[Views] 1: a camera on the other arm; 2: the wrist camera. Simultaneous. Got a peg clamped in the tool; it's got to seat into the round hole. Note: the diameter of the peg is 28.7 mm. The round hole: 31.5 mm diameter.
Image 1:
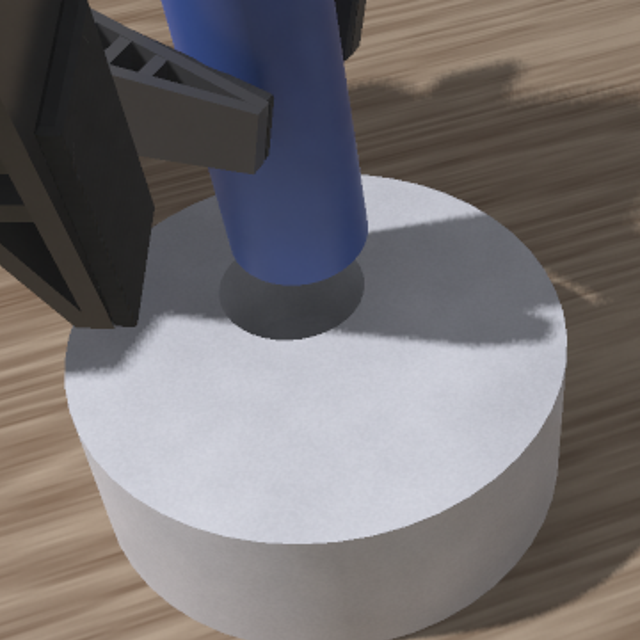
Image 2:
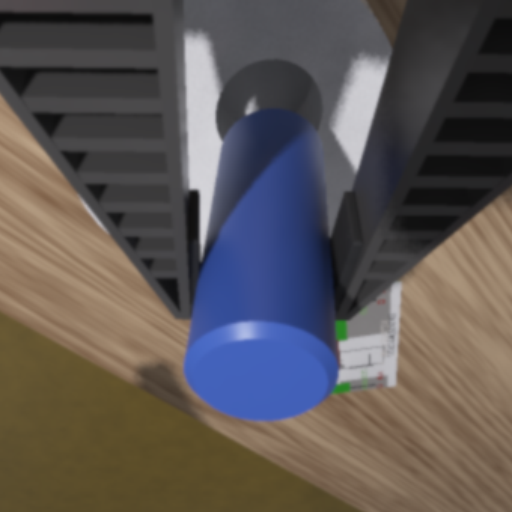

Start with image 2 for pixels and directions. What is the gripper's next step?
Swing the peg's back end 5° to the right, pivoting on its leading end. Shift the peg 3.7 mm toward the viewer. Then slide it straight in.

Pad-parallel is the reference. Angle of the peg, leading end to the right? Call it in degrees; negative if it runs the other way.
5
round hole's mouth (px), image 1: (292, 287)
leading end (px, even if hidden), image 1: (300, 238)
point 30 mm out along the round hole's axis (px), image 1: (275, 179)
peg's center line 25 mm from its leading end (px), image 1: (281, 150)
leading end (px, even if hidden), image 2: (271, 156)
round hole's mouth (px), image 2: (268, 116)
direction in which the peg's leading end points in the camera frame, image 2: [0.10, -0.76, 0.64]
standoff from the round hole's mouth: 15.6 mm
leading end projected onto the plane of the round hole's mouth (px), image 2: (267, 129)
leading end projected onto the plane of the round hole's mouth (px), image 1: (307, 291)
